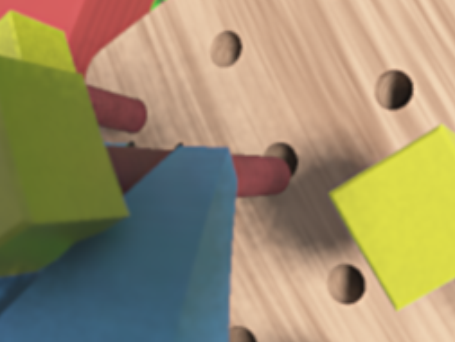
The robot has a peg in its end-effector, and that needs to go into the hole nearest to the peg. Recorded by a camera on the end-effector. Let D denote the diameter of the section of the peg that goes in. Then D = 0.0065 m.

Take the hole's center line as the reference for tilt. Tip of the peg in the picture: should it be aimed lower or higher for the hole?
lower
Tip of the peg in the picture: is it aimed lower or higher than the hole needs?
higher
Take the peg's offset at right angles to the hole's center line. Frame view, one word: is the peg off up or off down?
down
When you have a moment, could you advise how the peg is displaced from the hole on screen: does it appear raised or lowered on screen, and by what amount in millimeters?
Lowered, 2.3 mm
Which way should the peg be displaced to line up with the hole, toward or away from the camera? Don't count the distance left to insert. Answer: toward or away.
toward
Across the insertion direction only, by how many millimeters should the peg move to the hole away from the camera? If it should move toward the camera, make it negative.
-0.7 mm
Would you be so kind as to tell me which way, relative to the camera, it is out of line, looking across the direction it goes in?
Away from the camera
